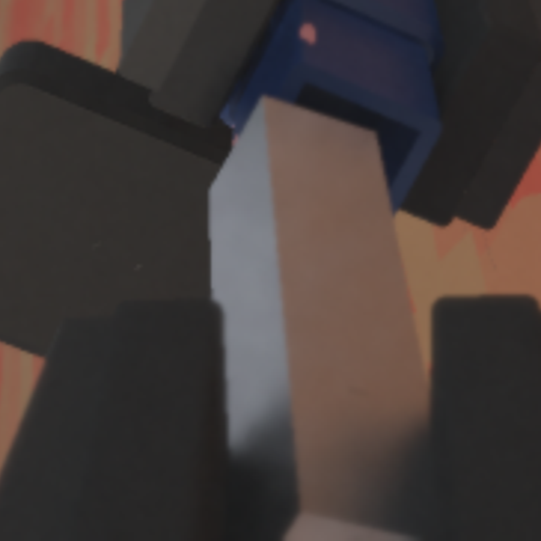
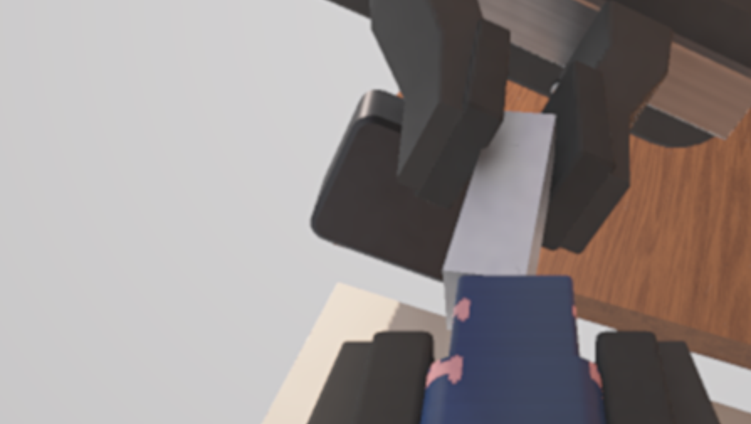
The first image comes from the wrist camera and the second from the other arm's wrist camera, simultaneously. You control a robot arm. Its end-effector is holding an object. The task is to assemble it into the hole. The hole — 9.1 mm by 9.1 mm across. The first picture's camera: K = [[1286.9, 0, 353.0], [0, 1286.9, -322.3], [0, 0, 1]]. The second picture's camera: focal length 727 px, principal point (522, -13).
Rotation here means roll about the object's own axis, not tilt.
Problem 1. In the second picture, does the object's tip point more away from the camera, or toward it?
Toward
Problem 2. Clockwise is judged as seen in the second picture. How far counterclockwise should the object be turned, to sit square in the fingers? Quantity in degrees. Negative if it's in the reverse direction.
-27
